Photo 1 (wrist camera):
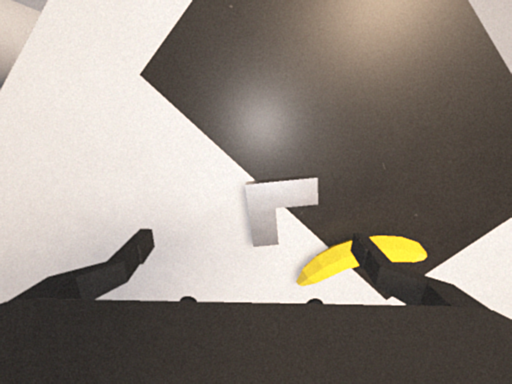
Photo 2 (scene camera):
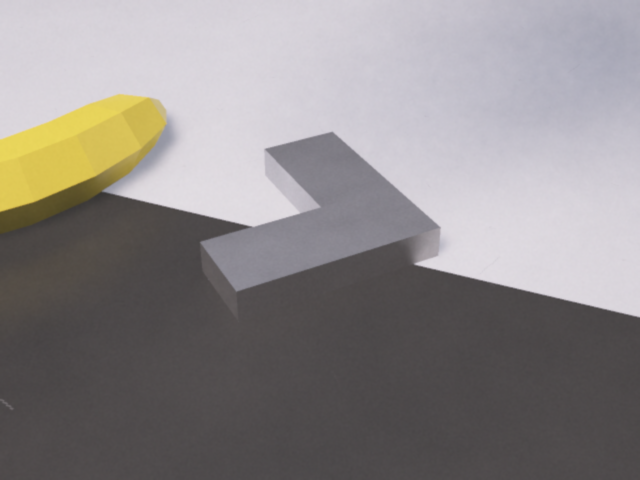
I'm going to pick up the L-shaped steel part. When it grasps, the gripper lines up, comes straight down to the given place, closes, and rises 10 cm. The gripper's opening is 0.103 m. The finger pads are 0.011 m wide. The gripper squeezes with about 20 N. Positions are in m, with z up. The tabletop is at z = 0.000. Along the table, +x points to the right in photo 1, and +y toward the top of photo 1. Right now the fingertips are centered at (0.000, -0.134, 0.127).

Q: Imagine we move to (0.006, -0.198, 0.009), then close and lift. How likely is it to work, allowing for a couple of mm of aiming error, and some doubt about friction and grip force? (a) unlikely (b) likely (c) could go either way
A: c

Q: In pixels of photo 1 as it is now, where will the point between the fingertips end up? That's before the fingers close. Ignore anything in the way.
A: (259, 230)
